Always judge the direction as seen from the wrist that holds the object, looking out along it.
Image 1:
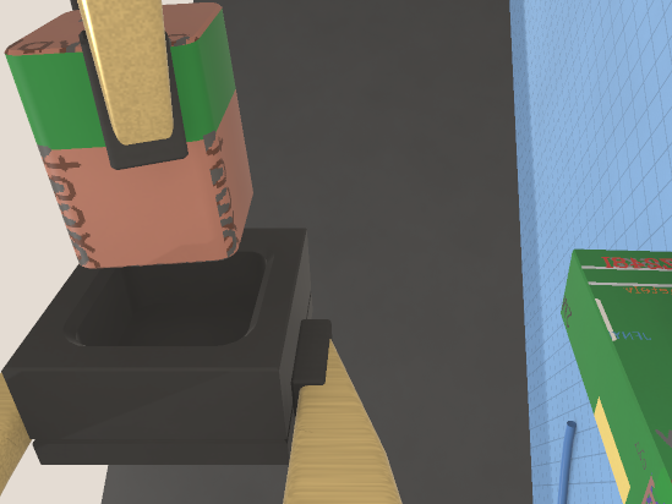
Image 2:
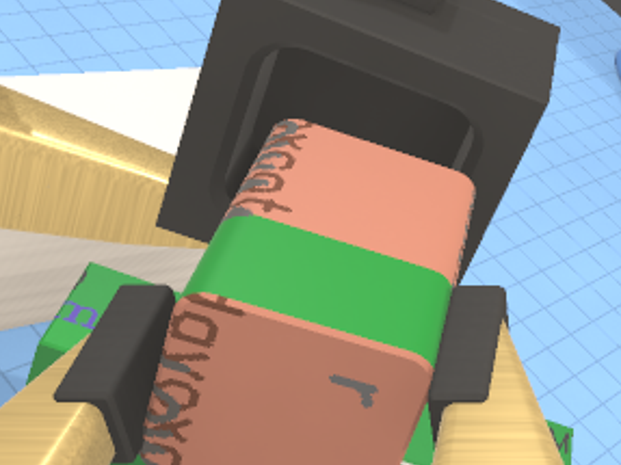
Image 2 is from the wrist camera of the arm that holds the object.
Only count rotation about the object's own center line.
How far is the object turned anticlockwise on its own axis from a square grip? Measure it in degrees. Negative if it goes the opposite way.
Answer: -22
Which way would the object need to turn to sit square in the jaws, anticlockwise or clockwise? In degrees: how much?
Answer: 22° anticlockwise
